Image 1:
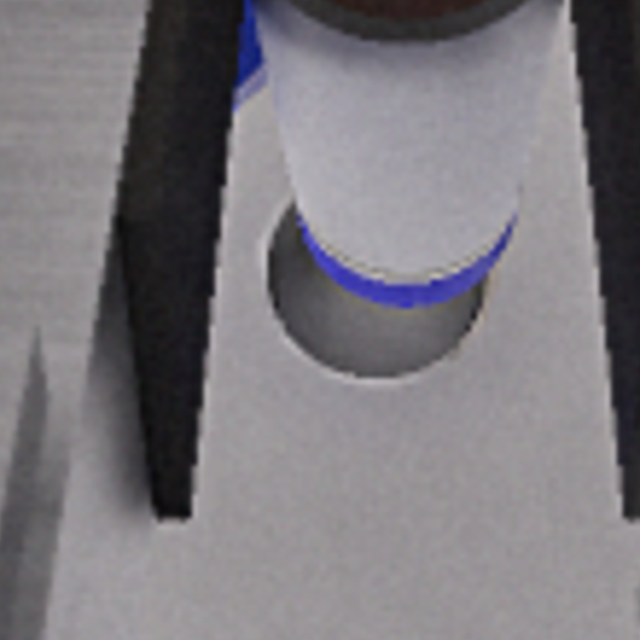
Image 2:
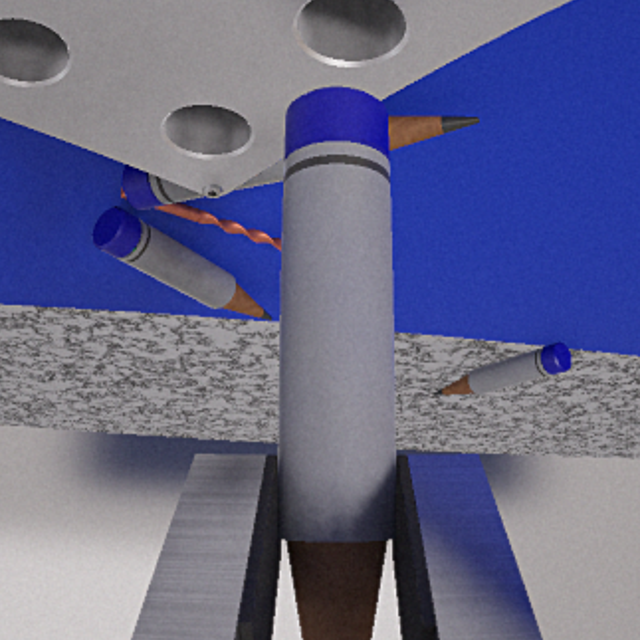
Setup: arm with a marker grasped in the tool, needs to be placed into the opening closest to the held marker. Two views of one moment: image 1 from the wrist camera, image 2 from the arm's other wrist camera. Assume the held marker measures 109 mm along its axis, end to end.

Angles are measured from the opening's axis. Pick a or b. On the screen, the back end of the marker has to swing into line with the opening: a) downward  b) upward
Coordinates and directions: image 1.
a
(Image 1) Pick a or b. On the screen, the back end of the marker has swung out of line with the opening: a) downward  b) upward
b
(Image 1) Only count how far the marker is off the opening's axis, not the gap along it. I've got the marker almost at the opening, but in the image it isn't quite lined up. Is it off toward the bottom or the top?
top
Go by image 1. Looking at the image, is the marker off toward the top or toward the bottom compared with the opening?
It's off toward the top of the image.
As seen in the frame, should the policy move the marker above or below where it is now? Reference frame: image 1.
Below
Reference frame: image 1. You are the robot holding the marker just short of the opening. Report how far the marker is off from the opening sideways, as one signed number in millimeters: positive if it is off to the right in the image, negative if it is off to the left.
+2 mm
